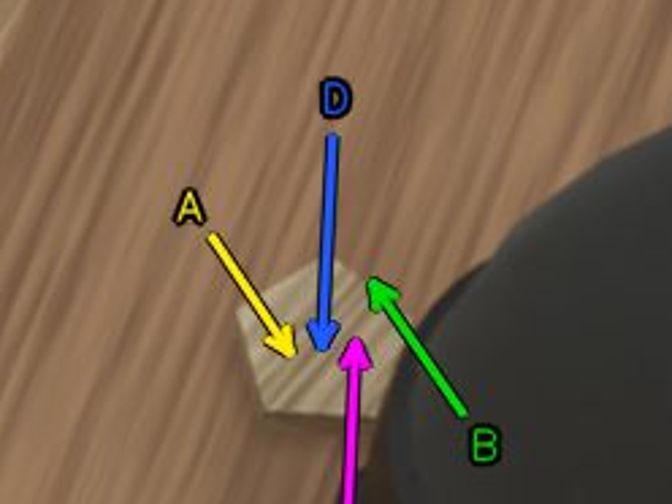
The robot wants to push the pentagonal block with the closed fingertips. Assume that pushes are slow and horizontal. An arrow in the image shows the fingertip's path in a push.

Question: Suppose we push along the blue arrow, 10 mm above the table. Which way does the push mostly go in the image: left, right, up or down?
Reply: down

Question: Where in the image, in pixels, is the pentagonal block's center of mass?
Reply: (320, 352)

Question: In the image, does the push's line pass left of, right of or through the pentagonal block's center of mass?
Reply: Through it

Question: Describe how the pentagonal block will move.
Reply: It slides along with almost no turn.
